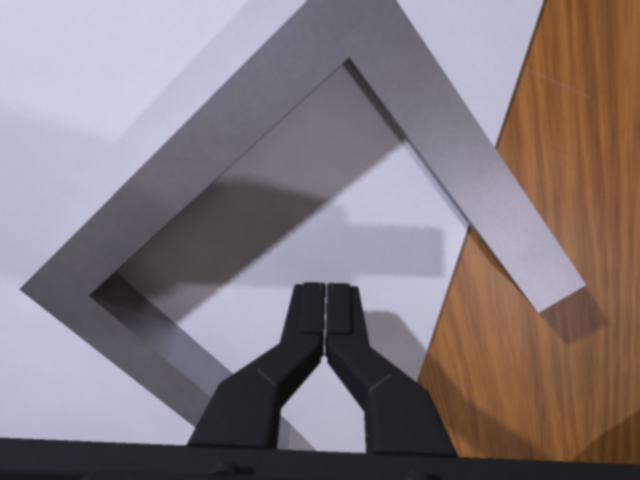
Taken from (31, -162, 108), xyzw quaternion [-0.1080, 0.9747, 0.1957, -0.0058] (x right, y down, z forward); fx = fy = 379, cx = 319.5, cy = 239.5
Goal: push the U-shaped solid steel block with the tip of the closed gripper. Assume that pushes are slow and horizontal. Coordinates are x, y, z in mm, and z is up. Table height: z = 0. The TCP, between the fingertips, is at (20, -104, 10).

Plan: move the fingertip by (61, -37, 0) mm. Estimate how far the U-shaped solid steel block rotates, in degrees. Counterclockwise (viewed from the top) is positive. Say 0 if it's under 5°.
0

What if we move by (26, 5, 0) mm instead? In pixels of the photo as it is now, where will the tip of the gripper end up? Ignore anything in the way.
(237, 292)
